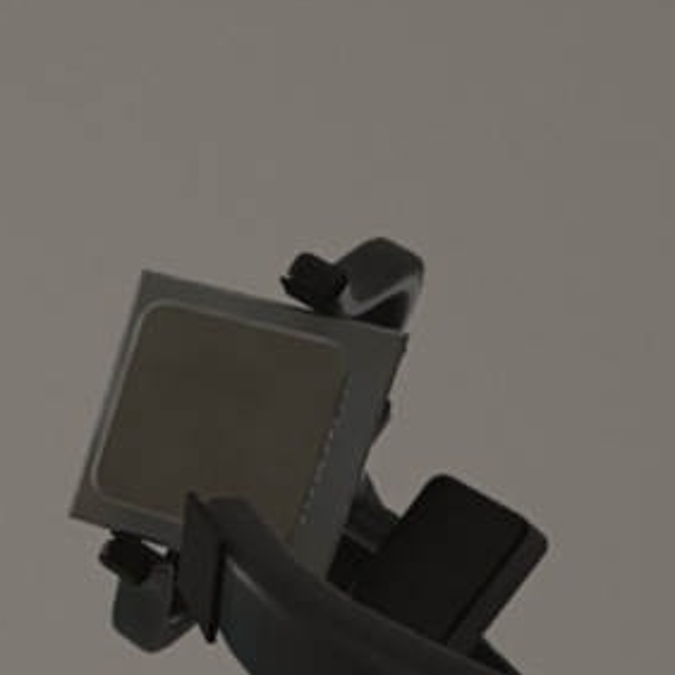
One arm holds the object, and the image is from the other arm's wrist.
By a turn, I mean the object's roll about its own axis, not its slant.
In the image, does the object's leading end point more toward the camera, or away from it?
Toward

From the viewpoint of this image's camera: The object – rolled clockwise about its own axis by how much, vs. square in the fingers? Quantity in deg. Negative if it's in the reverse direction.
-16
